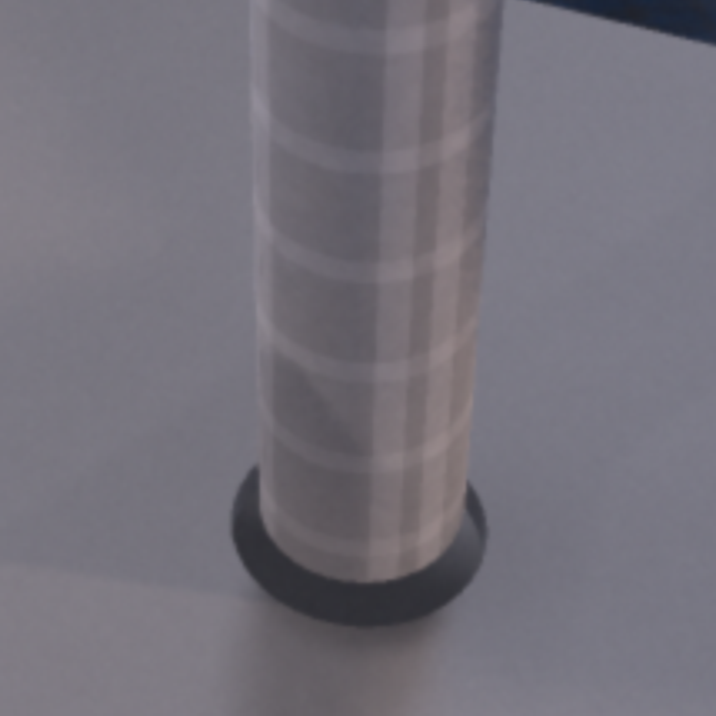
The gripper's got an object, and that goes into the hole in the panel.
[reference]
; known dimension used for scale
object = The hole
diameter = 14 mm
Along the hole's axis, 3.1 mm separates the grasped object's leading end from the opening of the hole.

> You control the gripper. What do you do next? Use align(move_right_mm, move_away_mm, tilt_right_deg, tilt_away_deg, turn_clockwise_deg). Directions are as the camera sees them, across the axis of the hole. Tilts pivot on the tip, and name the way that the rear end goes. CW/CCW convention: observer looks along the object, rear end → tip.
align(0.0, 0.9, 3, 1, 0)
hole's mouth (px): [358, 524]
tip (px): [361, 500]
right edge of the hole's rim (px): [487, 538]
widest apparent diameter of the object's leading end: 204 px
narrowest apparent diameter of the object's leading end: 158 px
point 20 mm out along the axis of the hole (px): [384, 265]
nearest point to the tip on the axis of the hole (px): [362, 488]
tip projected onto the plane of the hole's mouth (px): [357, 536]
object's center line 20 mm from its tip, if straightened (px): [388, 232]
